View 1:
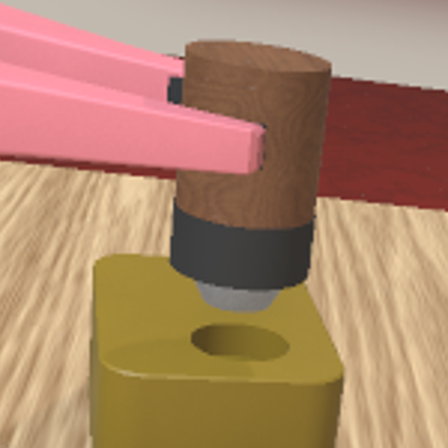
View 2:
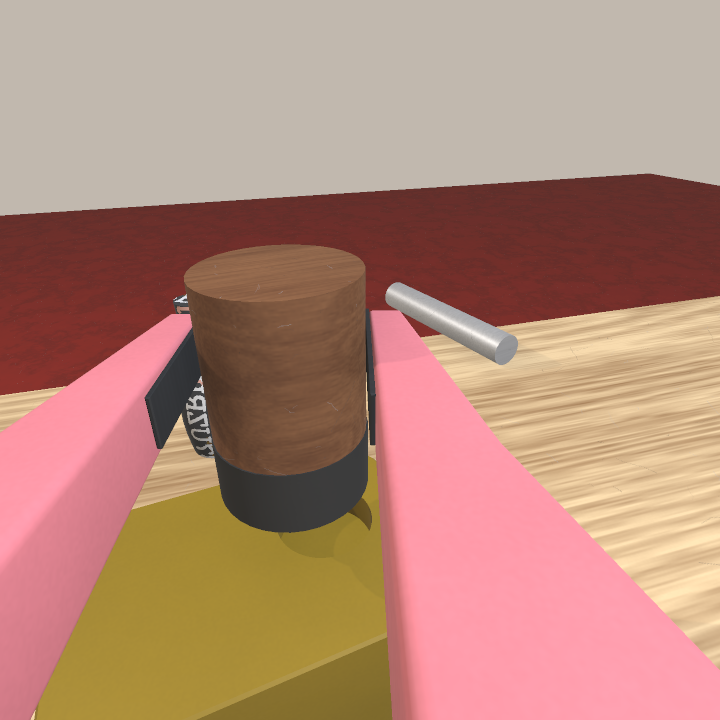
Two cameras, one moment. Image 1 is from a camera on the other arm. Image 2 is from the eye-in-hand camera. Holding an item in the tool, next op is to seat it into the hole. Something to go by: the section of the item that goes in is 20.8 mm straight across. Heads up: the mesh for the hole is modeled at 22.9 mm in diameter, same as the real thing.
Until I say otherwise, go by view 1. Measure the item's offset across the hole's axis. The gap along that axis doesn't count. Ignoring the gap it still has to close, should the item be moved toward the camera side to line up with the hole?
Yes
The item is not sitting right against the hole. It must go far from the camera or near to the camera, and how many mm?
Near to the camera, by 6 mm.
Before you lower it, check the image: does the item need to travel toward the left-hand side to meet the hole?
No
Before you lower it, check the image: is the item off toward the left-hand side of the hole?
Yes
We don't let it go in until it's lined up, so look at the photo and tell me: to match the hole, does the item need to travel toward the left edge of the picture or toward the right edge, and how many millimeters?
Toward the right edge, 2 mm
